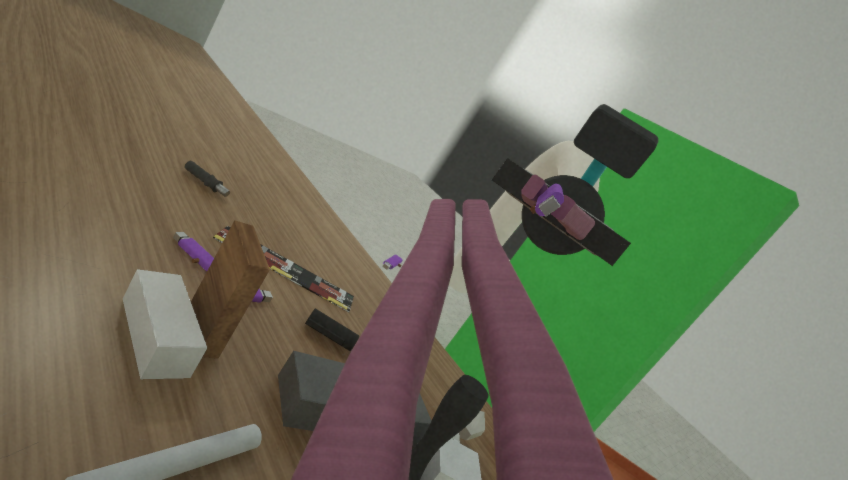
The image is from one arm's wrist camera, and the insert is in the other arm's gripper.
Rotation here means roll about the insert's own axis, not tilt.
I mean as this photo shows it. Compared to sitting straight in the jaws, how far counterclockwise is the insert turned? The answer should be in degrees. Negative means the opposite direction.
-18.3

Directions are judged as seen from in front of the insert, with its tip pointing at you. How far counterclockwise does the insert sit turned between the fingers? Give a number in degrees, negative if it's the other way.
-18.3
